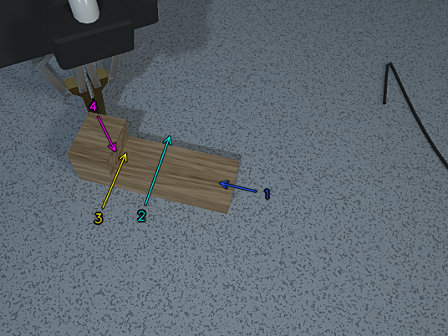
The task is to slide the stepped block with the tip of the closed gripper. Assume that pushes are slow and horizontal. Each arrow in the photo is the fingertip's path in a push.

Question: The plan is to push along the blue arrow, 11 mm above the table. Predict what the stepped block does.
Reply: It slides along with almost no turn.
